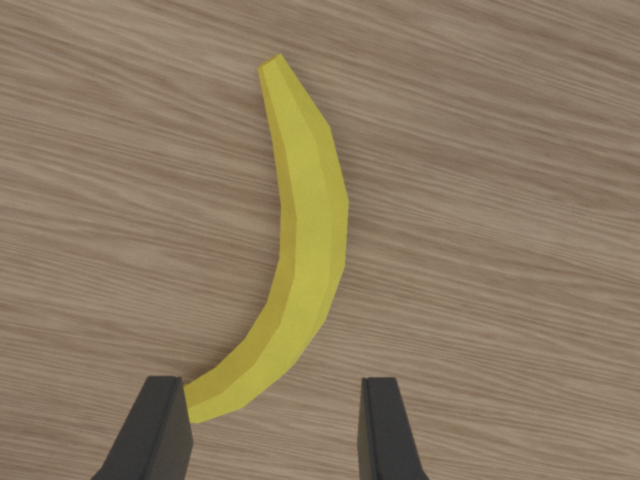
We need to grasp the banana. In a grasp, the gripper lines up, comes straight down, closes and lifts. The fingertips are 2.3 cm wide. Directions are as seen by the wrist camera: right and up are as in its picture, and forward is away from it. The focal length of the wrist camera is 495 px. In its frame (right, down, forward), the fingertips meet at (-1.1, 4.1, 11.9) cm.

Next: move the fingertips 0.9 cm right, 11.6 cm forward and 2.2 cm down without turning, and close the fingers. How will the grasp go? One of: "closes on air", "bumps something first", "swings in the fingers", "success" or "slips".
bumps something first

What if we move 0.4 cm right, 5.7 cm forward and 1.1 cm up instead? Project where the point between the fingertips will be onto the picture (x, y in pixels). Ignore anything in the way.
(298, 323)

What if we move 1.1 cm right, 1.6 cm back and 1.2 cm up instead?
(320, 379)

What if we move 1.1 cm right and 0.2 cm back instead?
(320, 414)

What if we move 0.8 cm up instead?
(273, 377)

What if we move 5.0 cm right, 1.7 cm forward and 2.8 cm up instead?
(462, 287)

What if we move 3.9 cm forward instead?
(285, 369)
